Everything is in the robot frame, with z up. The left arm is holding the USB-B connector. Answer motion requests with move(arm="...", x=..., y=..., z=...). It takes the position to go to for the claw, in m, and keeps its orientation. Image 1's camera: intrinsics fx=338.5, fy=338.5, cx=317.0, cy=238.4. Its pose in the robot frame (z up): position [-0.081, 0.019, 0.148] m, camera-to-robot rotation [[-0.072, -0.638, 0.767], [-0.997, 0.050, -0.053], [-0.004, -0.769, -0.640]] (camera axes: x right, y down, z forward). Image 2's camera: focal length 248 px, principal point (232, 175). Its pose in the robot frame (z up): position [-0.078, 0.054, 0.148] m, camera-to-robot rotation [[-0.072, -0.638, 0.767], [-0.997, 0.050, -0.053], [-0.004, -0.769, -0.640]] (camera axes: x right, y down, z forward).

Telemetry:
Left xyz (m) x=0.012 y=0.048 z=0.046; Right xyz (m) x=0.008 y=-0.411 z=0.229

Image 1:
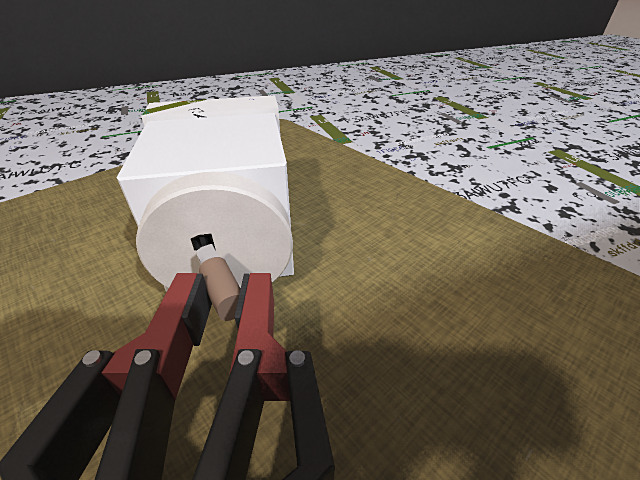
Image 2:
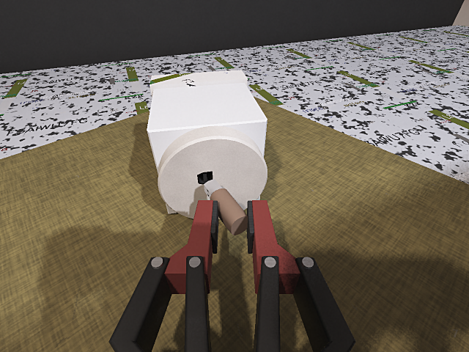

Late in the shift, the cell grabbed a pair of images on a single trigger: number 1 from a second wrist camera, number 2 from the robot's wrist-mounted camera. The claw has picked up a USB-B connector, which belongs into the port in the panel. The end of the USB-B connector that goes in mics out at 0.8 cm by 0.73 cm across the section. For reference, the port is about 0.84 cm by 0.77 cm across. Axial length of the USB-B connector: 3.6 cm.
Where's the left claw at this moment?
x=0.012 y=0.048 z=0.046

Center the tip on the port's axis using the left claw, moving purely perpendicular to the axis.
move(arm="left", x=0.012, y=0.050, z=0.045)

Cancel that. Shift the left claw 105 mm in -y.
move(arm="left", x=0.012, y=-0.057, z=0.046)
